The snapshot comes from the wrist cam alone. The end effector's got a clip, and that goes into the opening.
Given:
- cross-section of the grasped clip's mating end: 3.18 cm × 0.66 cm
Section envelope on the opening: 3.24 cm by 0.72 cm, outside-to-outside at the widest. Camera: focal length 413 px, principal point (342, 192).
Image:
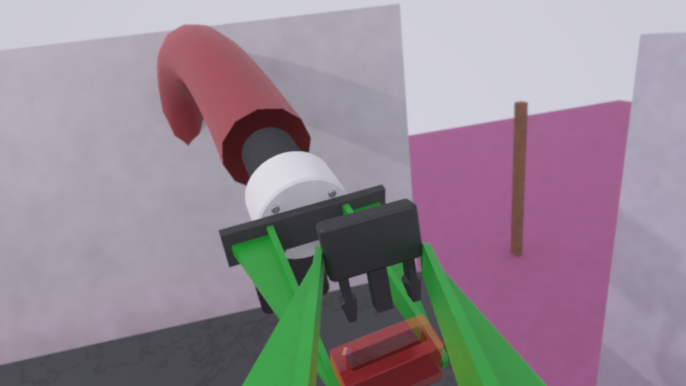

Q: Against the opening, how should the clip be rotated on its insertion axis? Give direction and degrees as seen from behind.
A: Anticlockwise 6.1°
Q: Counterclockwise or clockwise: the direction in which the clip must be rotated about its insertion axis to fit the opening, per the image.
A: counterclockwise
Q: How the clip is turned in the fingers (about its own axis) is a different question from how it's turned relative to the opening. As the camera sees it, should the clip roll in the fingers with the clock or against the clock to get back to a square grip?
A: with the clock
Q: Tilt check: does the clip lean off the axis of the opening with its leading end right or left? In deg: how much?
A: 10.4° right
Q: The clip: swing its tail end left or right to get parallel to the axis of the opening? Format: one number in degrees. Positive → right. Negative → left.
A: 10.4
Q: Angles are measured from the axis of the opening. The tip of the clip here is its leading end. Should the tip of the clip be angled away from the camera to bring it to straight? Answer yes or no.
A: yes
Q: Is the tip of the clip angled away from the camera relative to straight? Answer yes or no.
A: no
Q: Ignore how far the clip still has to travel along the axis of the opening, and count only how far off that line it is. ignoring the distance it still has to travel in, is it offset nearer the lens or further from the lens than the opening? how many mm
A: further from the lens, 7.3 mm
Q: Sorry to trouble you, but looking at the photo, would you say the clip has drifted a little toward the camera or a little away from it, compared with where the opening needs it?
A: away
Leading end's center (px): (382, 306)
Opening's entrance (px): (387, 347)
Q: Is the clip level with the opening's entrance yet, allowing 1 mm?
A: No
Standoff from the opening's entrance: 15.0 mm
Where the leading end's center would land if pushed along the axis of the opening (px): (382, 330)
